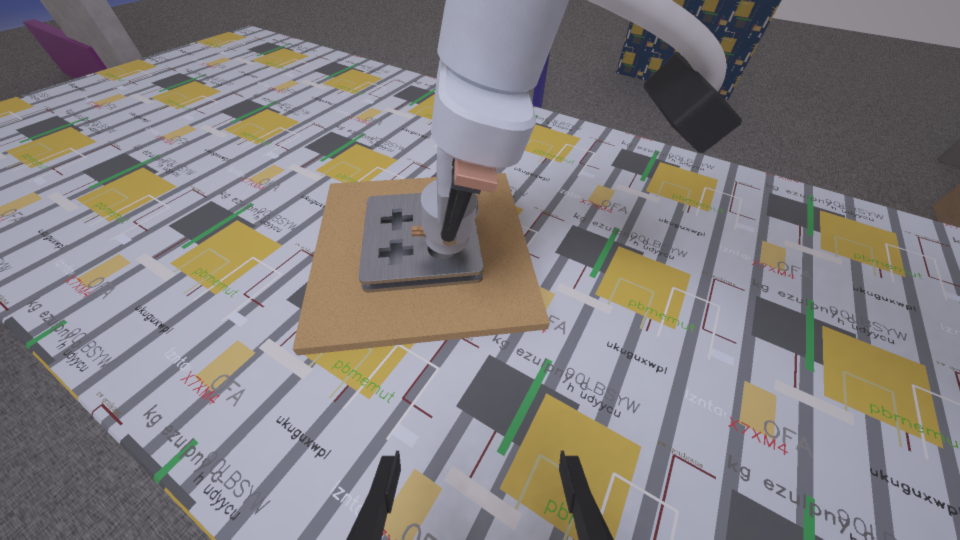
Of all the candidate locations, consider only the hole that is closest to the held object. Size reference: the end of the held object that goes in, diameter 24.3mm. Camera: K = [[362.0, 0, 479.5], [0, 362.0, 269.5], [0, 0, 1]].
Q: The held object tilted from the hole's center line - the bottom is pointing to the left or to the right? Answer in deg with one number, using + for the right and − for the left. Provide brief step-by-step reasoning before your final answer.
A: Bottom at (446, 243)
50 mm back along its center line: (448, 201)
If it were straight, that would be at (443, 193)
The difference has a component of 5.2 px to the right
At about 1.44 px/mm, that's 5.2 / 1.44 = 3.6 mm
Its top leans asin(3.6 / 50) = 4° that way, so its bottom points to the left
Answer: -4
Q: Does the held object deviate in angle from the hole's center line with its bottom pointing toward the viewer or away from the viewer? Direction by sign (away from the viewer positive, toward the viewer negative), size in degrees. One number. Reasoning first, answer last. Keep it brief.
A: If it were straight, the held object would be seen about 45° from end-on
It's seen about 35° from end-on
Its top leans 45 - 35 = 10° toward the viewer, so its bottom points away from the viewer
Answer: 10
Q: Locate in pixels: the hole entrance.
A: (442, 247)
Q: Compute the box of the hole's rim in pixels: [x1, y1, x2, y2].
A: [427, 237, 457, 259]
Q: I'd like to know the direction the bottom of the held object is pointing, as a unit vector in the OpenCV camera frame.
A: [-0.11, 0.51, 0.85]
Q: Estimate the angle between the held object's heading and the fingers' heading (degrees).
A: 13
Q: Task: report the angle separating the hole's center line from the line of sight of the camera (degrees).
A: 44
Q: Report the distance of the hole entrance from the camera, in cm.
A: 29.7 cm
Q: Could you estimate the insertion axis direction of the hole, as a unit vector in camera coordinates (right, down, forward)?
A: [-0.02, 0.65, 0.76]
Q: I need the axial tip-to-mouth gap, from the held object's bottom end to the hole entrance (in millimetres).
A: 3.7
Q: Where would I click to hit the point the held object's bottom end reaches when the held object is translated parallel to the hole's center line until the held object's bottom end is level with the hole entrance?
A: (446, 246)
